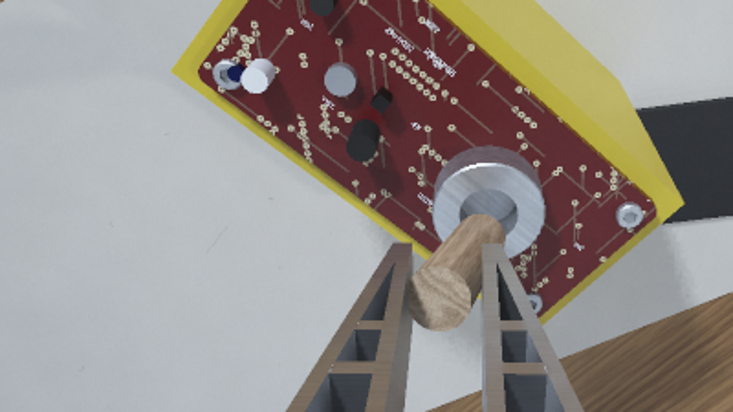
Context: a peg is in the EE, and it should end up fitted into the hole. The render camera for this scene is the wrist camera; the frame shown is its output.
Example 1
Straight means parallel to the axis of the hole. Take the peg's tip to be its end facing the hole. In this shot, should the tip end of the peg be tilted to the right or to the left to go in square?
It should be tilted to the left.
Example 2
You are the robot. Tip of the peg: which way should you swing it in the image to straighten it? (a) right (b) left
b
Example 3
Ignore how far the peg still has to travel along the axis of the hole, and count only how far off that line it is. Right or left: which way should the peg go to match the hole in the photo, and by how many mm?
Right, 1.9 mm
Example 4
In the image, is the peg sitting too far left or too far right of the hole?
Left
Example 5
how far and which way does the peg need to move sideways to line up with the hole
1.9 mm right
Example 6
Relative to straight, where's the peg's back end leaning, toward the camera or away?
It's leaning toward the camera.
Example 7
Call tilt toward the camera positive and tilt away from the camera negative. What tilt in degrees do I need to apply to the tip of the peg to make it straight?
+18°
